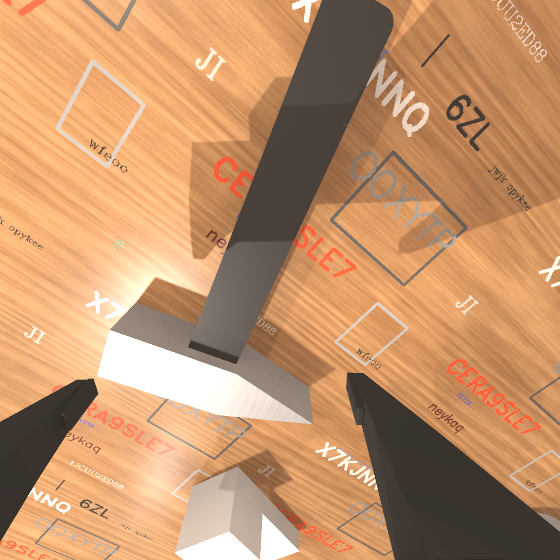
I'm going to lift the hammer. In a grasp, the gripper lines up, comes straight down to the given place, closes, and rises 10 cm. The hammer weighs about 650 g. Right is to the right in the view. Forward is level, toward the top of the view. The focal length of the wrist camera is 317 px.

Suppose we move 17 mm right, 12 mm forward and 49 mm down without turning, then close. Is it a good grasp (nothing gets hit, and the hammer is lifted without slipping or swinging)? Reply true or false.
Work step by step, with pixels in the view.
Open fingertips: [175, 301] and [362, 296]
Their height above the table: 13 mm
Way in: clear.
The fingers overlap it by 9 mm from their tips.
Width at the pads: 38 mm
Once gripped, the pads press on it about 30° from head-on.
Weight: about 650 g
Center of mass: [205, 354], 37 mm horizontally from the middle of where it's gripped
That's more twist than the pads can resist.
Answer: false

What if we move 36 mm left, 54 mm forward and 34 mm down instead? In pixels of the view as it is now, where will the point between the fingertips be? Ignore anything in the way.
[138, 222]

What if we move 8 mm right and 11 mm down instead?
[245, 364]
